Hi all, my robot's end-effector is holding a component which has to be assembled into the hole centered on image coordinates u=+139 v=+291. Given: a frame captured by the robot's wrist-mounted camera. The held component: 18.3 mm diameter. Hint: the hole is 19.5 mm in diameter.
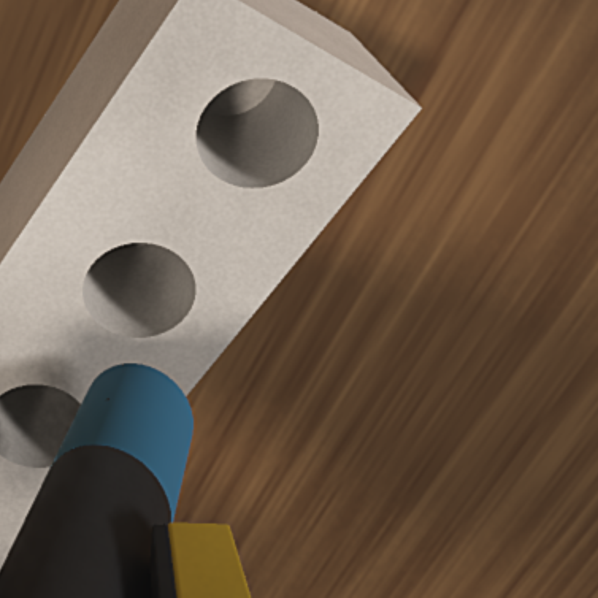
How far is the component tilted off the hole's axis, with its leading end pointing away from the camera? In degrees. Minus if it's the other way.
+16
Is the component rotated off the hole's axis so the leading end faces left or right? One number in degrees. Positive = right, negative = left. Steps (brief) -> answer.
Leading end at x=138, y=415
30 mm back along its center line: x=98, y=529
If it were straight, that would be at x=157, y=585
The difference has a component of 51.5 px left
At about 7.49 px/mm, that's 51.5 / 7.49 = 6.9 mm
Its back end leans asin(6.9 / 30) = 13° that way, so its leading end points right
Answer: +13
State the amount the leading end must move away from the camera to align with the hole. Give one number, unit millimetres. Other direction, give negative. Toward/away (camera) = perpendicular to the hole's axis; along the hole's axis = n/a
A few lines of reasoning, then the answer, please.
Leading end at x=138, y=415, hole at x=139, y=291
Gap along the axis ≈ 10.5 mm
Pushed straight in, it lands at x=133, y=370
Its miss has a component of 78.6 px away from the camera
Scale that way ≈ 4.73 px/mm
Offset = 78.6 / 4.73 = 16.6 mm
Answer: -16.6
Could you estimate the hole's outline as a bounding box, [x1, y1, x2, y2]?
[82, 242, 195, 337]
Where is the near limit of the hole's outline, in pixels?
x=133, y=242
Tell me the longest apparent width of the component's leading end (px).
115 px
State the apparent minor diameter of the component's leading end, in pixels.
98 px
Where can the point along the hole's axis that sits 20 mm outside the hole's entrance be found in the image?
x=150, y=374
